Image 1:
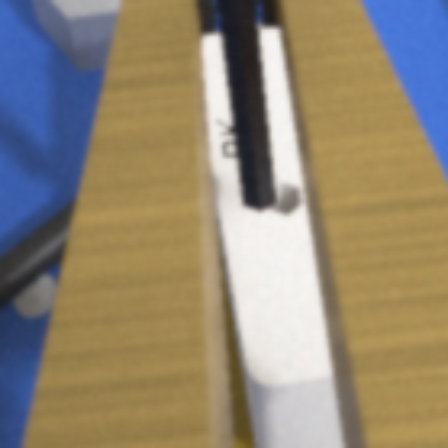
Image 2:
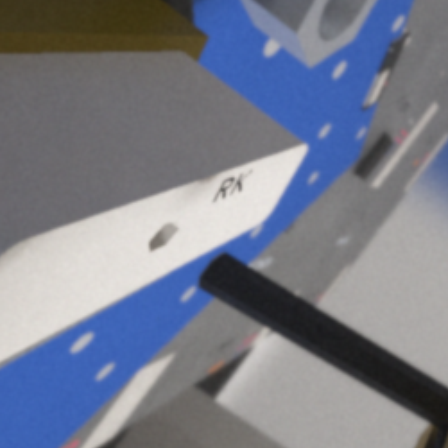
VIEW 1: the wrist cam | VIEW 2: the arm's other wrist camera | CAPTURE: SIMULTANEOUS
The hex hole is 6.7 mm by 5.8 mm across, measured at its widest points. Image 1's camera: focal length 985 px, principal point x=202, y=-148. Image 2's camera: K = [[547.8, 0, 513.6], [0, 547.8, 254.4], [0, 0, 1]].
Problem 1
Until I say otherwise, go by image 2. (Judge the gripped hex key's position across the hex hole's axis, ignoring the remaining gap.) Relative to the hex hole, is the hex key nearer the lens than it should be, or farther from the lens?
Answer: Nearer

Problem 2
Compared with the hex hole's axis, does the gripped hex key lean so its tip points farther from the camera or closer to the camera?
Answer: closer

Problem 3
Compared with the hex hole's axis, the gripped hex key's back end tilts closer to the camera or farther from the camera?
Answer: farther

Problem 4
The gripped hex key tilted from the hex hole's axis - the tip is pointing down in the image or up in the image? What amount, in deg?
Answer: 4 degrees down

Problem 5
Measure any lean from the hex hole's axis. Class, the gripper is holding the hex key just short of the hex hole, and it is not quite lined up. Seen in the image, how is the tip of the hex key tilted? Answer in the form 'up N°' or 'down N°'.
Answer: down 4°
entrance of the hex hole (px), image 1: x=283, y=198
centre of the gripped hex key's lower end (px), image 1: x=259, y=197
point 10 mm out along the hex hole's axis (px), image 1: x=281, y=161
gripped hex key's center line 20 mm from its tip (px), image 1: x=248, y=104
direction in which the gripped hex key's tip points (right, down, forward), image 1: [0.11, 0.84, 0.53]
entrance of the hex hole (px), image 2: x=164, y=235
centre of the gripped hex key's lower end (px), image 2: x=209, y=268
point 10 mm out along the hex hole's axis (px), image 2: x=219, y=273
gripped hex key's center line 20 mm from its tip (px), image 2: x=330, y=340
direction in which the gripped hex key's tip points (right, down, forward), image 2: [-0.81, -0.55, -0.20]
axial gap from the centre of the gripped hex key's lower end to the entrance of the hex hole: 10 mm
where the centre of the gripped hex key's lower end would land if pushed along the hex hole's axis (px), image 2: x=147, y=224
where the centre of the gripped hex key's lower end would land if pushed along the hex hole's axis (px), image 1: x=262, y=235

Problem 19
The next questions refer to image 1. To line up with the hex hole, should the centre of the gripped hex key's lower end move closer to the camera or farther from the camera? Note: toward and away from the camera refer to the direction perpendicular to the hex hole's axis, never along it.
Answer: farther

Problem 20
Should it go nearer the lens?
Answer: No
